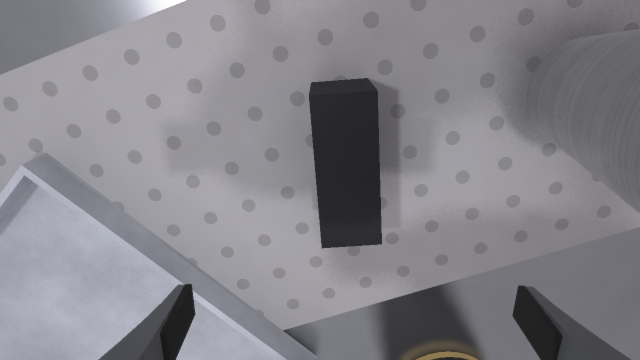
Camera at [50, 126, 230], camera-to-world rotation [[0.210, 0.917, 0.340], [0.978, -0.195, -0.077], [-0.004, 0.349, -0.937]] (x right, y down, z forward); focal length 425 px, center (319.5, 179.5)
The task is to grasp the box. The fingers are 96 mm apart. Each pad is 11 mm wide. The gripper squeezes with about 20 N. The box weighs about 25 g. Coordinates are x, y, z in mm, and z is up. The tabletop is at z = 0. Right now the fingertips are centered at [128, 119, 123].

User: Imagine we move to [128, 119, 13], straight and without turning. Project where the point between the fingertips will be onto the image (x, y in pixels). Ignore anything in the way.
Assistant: [339, 175]

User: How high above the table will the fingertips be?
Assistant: 13 mm

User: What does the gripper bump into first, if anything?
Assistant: Nothing

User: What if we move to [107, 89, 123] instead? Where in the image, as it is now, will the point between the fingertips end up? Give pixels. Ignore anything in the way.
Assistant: [238, 256]

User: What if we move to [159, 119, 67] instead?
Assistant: [357, 279]

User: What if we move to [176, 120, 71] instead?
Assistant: [368, 315]
